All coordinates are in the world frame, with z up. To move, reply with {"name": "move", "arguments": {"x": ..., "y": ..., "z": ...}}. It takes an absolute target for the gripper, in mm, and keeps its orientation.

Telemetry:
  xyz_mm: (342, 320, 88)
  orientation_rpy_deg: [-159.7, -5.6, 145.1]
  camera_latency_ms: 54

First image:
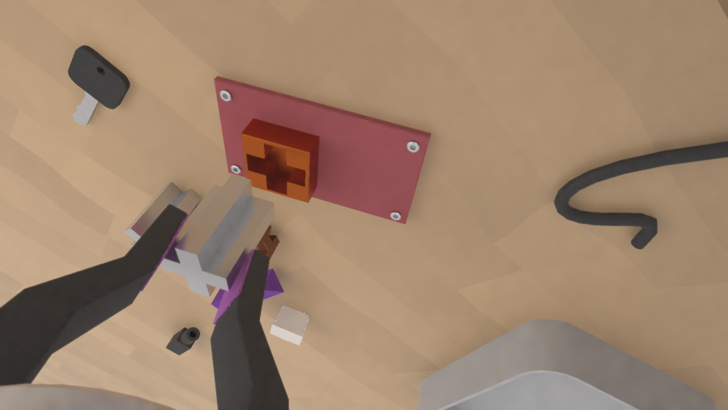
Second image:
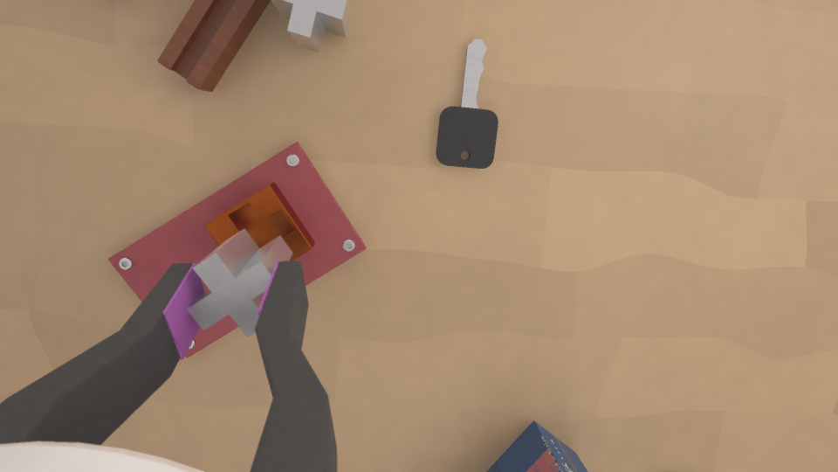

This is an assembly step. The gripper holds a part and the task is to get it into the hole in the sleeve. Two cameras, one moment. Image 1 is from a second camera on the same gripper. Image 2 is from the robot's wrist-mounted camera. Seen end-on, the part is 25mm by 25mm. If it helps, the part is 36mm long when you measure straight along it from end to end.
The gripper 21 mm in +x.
{"name": "move", "arguments": {"x": 363, "y": 320, "z": 88}}
